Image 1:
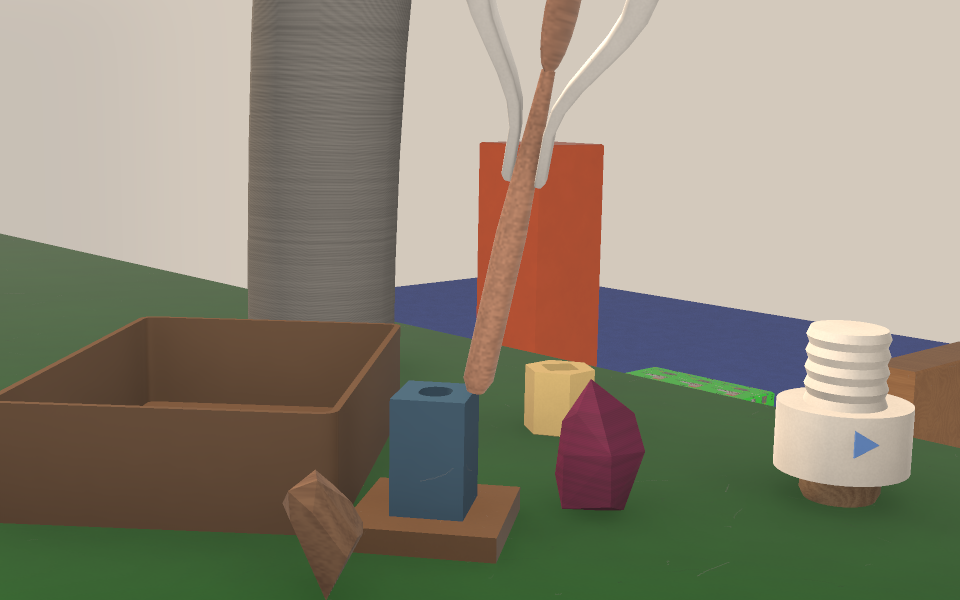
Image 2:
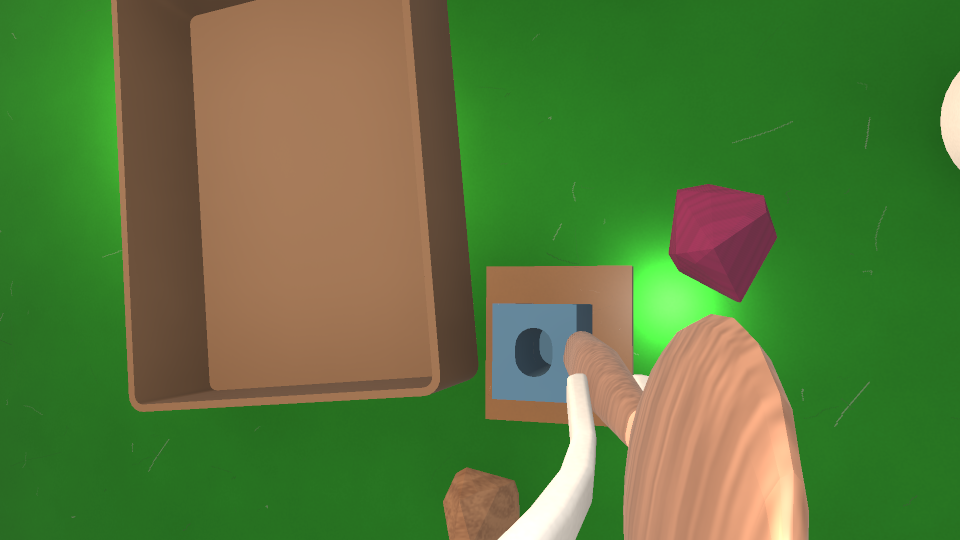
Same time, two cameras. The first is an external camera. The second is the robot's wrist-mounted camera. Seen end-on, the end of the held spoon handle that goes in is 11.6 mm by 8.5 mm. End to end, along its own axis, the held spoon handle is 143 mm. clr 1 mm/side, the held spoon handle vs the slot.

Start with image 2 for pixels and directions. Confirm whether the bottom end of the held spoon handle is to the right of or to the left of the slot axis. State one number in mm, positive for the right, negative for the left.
12.8
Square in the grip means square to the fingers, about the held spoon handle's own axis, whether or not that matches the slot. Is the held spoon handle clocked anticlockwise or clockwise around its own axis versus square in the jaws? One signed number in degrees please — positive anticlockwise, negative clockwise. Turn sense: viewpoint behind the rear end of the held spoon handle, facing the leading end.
-12
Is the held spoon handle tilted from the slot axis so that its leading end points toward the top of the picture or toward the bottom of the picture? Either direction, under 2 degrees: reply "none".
none
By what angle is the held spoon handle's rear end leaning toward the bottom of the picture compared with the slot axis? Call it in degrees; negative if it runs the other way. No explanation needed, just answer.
1
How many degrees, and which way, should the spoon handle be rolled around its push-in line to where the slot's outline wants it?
12° counterclockwise.
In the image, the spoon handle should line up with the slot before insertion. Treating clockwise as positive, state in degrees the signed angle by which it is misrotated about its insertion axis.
+12°
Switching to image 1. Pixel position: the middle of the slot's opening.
[435, 391]
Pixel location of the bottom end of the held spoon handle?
[475, 391]
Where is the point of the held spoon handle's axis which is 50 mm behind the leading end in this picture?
[510, 238]
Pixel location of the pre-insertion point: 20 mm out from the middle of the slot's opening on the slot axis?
[436, 329]
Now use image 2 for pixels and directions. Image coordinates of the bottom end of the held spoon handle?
[579, 351]
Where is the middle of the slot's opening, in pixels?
[533, 352]
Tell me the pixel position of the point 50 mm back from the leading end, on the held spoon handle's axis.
[597, 374]
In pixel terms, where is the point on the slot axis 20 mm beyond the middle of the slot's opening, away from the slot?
[517, 358]
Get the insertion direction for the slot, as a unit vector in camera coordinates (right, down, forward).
[0.28, 0.05, 0.96]
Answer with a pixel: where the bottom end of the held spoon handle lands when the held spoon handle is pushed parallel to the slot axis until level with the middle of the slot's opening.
[580, 351]
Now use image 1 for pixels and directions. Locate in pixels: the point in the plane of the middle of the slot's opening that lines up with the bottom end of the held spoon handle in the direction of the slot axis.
[475, 393]
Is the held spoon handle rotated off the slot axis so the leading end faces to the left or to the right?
left
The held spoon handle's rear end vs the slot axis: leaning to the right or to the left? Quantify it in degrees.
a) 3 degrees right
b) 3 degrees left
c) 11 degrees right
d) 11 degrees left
c
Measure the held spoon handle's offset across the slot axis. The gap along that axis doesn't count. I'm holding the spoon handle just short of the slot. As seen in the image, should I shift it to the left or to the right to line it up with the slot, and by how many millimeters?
To the left, 12.7 mm
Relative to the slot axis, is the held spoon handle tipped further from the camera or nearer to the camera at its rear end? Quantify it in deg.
nearer, 3 degrees
